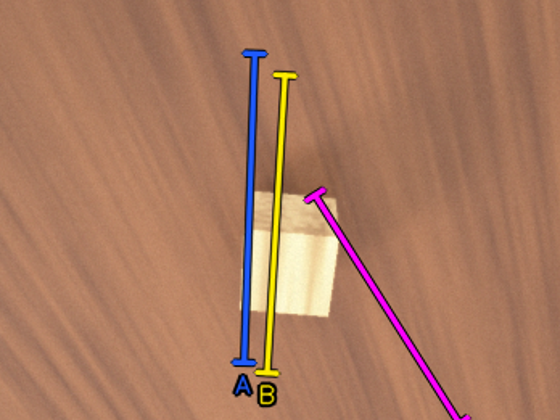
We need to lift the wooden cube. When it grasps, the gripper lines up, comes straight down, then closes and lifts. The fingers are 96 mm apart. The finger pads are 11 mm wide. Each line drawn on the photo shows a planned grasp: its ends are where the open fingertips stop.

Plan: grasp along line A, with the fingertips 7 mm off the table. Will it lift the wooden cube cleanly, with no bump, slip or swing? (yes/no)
yes
